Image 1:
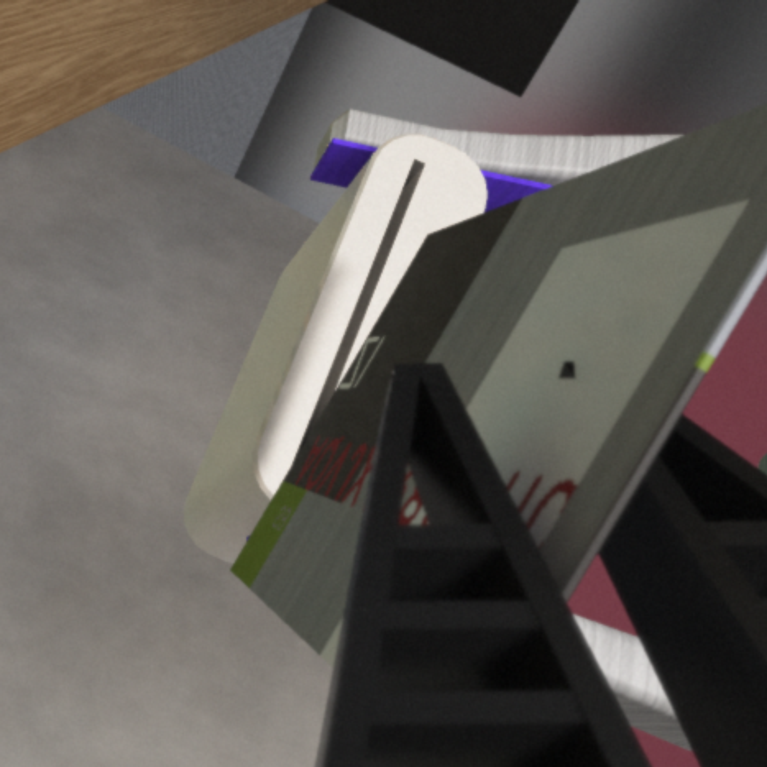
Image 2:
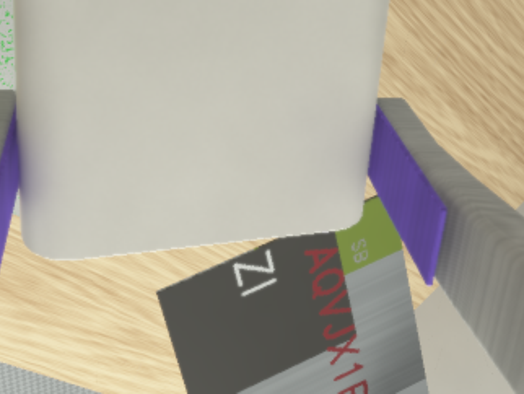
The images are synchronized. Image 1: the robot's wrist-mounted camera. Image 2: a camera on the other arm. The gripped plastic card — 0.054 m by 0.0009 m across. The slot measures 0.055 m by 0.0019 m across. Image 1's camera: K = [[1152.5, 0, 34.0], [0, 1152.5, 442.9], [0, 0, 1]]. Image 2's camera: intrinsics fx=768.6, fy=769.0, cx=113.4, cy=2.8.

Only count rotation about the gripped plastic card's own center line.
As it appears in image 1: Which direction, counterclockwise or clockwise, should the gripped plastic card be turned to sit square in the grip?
counterclockwise
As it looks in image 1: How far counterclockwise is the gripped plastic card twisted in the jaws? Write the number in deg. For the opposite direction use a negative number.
-30
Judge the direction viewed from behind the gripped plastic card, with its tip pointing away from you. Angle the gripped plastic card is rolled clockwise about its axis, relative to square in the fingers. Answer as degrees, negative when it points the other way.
30
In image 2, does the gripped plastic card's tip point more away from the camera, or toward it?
toward
